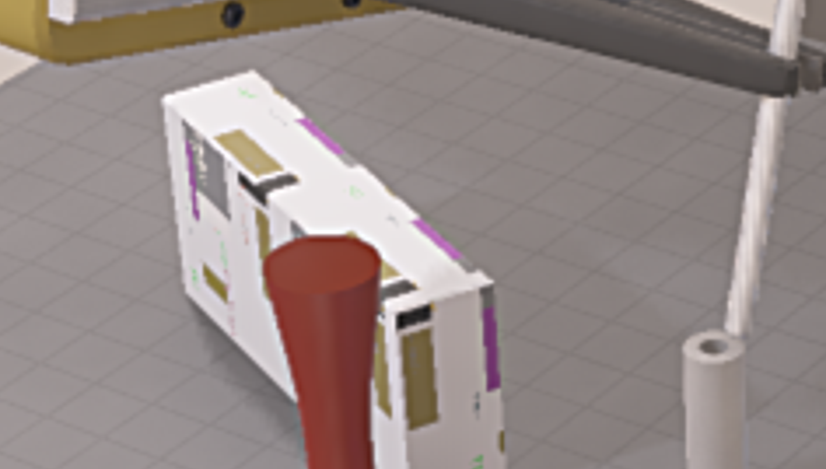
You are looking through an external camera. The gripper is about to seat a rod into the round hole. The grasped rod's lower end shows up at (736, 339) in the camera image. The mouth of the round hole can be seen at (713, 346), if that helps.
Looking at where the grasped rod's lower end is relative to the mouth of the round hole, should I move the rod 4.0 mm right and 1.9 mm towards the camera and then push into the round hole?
Not yet. That move goes the wrong way. Tilt the rod's tail end 10° left and 13° towards the camera, pivoting on its leading end. Shift the rod 4.0 mm left and 1.9 mm towards the camera. Then push it straight in.
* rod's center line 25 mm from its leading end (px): (758, 201)
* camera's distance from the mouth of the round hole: 68.6 cm
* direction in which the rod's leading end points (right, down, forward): [-0.14, 0.91, 0.40]
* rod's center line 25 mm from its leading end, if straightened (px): (733, 212)
